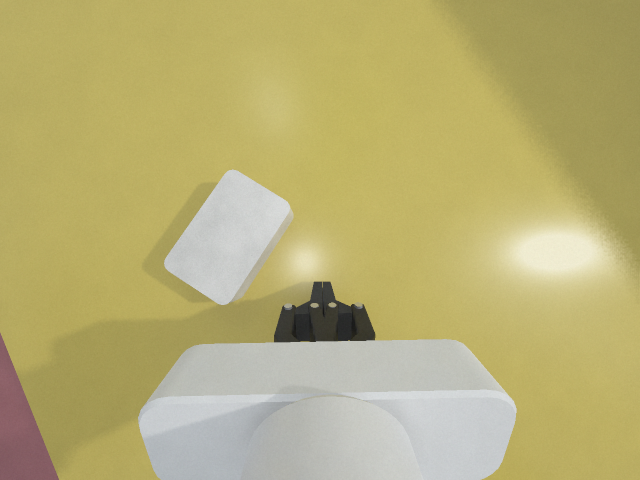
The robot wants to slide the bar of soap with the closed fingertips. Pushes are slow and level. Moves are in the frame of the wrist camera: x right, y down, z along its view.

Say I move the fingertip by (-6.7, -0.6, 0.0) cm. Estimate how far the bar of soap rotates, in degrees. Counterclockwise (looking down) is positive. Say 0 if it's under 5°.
-22

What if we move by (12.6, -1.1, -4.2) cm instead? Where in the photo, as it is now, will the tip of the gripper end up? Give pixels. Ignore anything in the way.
(551, 290)

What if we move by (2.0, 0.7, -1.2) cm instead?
(351, 307)

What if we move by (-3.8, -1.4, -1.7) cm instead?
(265, 278)

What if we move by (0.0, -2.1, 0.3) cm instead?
(322, 264)
